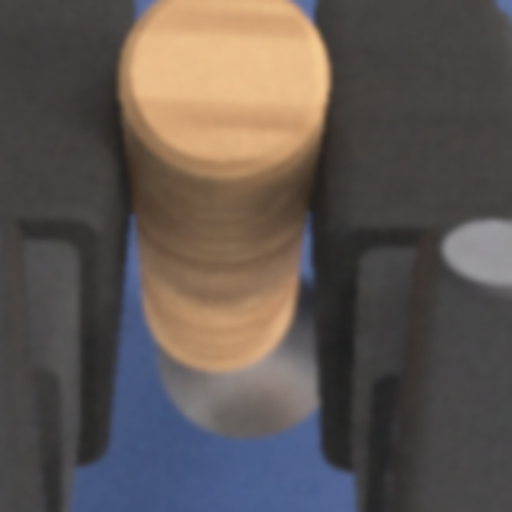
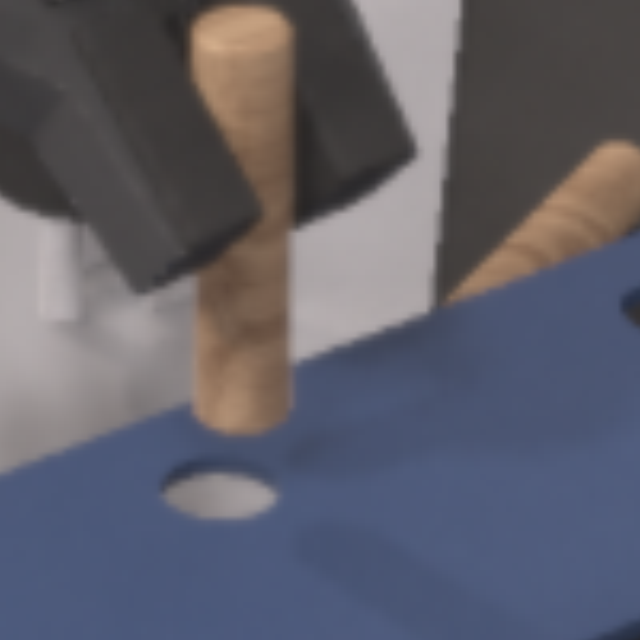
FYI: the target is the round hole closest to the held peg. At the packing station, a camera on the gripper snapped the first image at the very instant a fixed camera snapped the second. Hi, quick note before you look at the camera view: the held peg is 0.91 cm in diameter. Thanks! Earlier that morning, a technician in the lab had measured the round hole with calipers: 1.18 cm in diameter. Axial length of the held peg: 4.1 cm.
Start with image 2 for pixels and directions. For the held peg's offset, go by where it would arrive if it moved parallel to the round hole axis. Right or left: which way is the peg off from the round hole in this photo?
It's off to the right.
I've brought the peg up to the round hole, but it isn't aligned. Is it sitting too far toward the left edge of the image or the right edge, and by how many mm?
The right edge, 2 mm
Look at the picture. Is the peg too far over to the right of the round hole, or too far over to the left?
right
